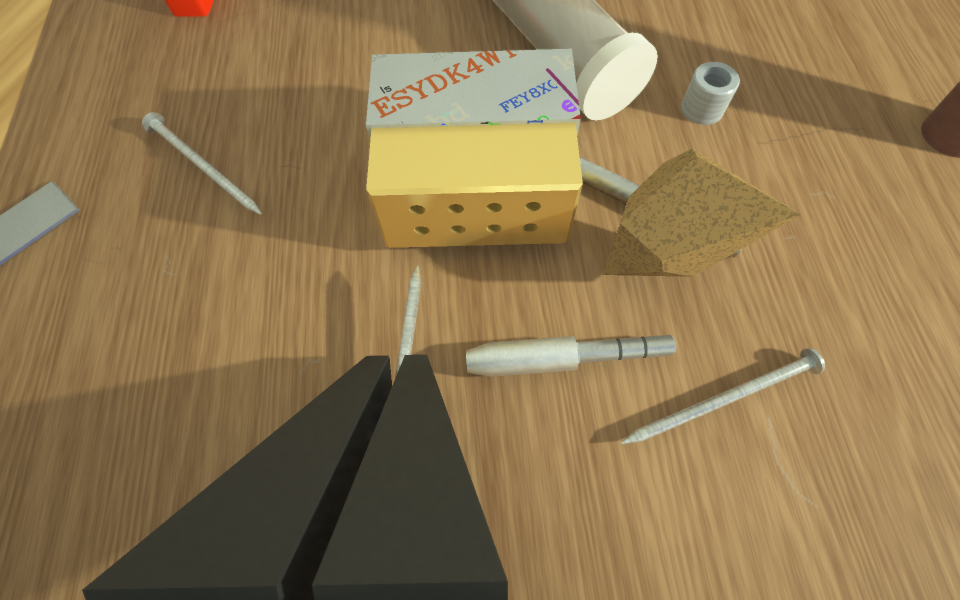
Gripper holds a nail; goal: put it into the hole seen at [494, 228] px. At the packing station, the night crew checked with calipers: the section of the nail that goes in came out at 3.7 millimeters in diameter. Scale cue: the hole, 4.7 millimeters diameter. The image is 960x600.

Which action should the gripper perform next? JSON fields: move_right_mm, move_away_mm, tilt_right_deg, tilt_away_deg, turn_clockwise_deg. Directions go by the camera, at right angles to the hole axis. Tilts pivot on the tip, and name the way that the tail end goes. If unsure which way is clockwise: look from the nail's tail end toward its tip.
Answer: {"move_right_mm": 23.6, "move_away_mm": -5.2, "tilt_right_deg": 6, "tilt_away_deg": -7, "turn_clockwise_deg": 0}
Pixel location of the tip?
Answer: [417, 265]
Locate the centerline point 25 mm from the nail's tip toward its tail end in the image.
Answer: [406, 344]
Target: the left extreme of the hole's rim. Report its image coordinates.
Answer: [486, 228]
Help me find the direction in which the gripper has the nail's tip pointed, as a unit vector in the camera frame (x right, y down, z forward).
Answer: [0.10, -0.94, 0.31]
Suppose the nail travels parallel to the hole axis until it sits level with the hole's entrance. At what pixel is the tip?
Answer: [418, 237]
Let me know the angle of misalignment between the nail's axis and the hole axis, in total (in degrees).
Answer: 9 deg
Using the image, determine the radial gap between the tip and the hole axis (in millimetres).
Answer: 24.1 mm
